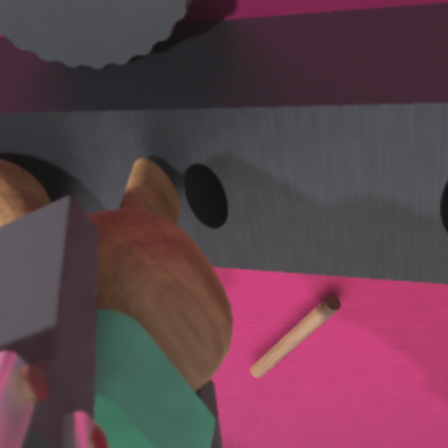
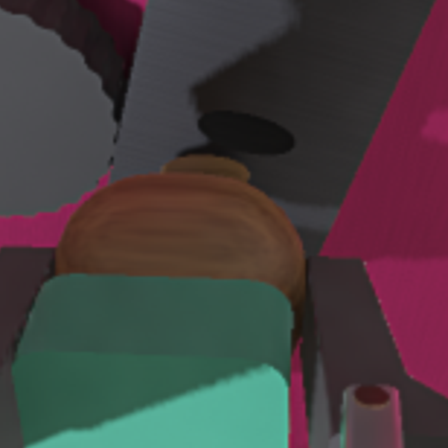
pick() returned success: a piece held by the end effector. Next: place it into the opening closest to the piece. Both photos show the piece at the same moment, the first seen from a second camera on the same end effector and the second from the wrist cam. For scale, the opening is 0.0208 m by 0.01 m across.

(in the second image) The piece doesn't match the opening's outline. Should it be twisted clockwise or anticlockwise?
clockwise
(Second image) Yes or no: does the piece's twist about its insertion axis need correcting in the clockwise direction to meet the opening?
Yes
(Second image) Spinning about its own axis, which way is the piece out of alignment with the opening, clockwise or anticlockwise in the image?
It's out anticlockwise.
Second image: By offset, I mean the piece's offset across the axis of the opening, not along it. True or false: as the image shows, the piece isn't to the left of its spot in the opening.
False
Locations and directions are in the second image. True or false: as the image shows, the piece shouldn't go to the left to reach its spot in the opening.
True
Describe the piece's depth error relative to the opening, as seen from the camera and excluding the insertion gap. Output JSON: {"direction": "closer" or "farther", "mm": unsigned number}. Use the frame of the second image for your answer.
{"direction": "farther", "mm": 8.4}
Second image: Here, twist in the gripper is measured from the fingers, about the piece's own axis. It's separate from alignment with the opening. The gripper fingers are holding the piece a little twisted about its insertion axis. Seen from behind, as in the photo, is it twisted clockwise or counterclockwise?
Counterclockwise
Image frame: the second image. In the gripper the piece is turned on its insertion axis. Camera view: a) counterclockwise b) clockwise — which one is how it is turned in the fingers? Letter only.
a
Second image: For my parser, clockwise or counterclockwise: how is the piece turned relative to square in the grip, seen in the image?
counterclockwise
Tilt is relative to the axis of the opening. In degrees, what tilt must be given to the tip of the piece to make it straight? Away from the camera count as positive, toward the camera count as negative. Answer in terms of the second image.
-6.0°
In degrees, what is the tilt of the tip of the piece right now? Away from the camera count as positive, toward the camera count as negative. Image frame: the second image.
+6.0°
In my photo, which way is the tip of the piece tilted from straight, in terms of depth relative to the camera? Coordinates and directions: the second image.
Away from the camera
